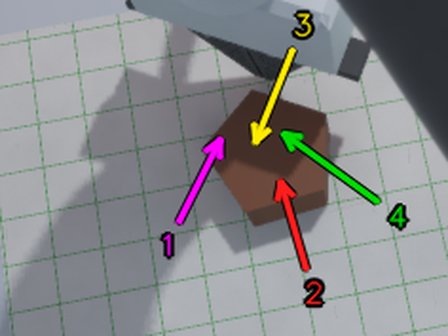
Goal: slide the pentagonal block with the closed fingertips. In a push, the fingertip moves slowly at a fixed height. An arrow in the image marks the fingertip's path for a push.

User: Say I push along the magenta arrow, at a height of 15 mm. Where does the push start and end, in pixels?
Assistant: From [179, 221] to [220, 140]

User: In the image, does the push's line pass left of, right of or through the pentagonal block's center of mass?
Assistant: Left of it

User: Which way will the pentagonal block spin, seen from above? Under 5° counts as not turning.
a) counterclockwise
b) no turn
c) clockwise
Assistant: c
